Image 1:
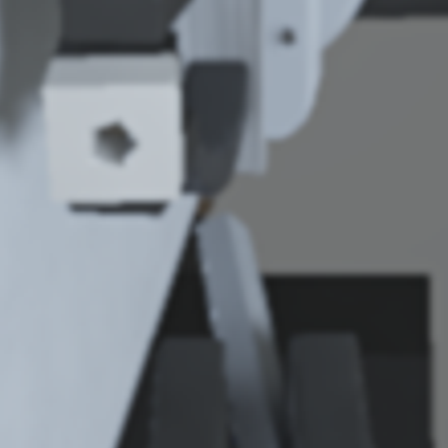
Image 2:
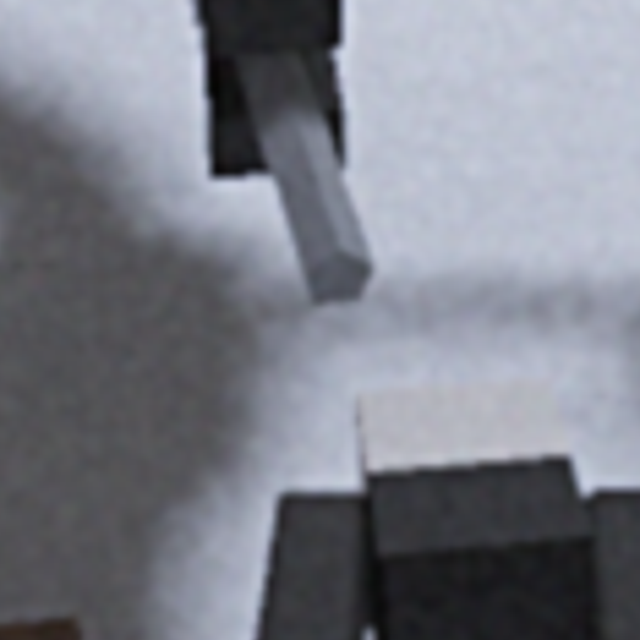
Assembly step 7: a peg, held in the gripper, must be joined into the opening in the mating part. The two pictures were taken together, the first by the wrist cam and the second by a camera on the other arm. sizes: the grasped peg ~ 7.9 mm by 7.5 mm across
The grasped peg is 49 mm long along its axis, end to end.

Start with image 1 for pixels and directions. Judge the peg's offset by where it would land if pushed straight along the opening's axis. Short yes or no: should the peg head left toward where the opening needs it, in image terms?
Yes
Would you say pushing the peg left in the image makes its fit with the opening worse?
No
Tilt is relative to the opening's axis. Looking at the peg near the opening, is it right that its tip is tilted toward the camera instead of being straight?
Yes
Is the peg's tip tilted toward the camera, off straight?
Yes.
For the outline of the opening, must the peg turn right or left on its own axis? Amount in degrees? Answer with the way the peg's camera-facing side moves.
right, 3°
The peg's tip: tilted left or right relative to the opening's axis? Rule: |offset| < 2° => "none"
left
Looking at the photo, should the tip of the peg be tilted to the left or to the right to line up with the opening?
To the right.
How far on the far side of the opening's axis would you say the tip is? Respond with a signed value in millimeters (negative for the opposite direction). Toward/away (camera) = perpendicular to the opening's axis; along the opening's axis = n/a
8.4
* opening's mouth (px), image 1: [112, 144]
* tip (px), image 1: [220, 233]
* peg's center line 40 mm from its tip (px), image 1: [259, 425]
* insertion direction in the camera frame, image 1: [-0.01, -0.31, 0.95]
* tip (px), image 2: [339, 279]
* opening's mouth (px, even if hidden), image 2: [452, 462]
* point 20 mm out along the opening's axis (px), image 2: [429, 346]
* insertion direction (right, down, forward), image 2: [0.14, 0.43, -0.89]
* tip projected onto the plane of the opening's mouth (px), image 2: [347, 337]
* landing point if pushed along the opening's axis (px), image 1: [221, 202]
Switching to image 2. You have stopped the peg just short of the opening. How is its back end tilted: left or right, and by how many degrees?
Left, 7°
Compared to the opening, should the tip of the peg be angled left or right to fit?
Left.
